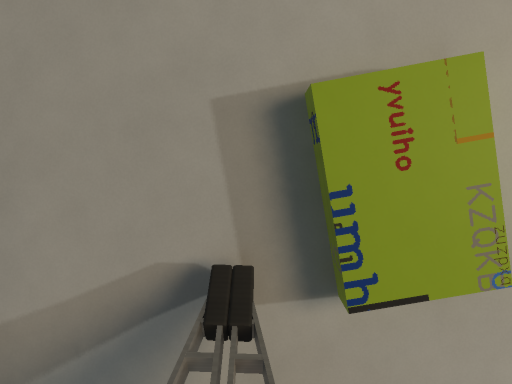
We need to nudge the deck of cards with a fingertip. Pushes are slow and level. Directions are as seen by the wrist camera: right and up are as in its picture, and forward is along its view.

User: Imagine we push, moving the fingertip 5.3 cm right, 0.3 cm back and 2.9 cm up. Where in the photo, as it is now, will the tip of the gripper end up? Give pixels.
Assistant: [369, 201]

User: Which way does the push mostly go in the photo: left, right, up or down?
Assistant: right

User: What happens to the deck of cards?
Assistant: It slides along with almost no turn.
